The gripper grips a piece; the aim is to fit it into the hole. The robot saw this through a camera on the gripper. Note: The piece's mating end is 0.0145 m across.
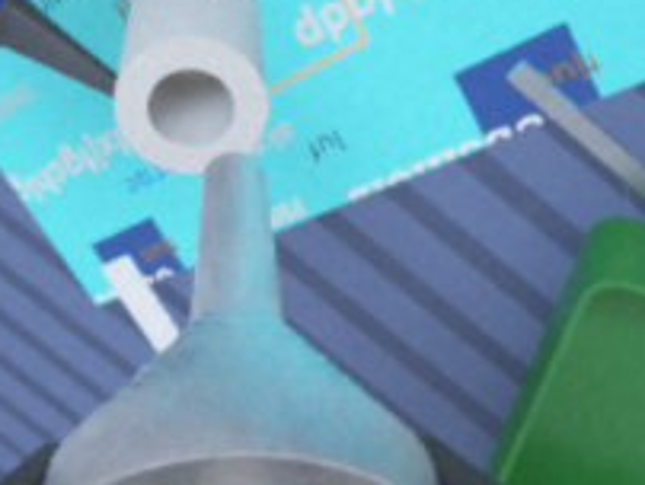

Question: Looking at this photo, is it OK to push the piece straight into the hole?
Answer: Not yet. Shift the piece 8.4 mm left and 4.2 mm toward the camera. Then guide it straight in.

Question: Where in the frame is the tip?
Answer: (234, 177)

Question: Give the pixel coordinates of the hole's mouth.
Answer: (191, 109)

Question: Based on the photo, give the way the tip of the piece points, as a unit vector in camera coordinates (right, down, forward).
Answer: [0.00, -0.67, 0.74]

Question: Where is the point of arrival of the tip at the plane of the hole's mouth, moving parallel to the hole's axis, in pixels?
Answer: (233, 128)

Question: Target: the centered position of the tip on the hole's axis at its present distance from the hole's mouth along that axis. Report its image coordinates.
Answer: (188, 157)
